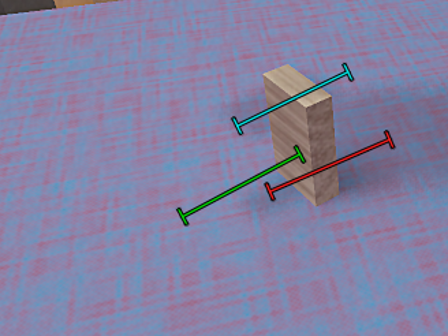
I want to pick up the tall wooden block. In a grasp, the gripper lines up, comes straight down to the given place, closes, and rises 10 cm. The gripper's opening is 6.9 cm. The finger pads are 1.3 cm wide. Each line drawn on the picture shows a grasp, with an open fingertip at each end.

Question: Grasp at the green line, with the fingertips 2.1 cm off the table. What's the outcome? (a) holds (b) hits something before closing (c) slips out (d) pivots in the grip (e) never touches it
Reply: b
